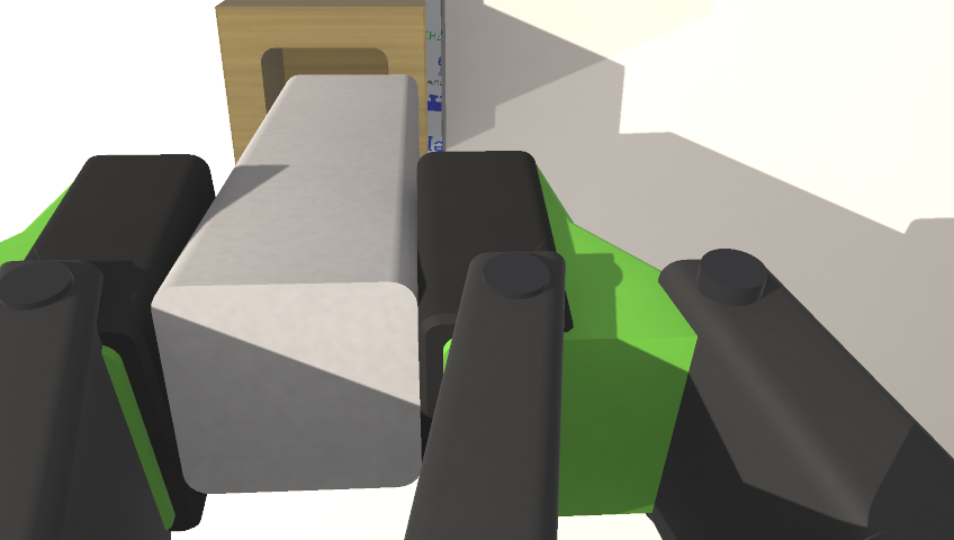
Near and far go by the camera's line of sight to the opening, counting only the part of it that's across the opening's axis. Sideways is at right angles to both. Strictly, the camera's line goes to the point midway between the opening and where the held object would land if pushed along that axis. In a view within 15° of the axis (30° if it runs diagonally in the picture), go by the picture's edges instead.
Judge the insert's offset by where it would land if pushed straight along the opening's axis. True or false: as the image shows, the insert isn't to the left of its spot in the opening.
True
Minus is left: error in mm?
4.9 mm
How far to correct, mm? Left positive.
4.9 mm
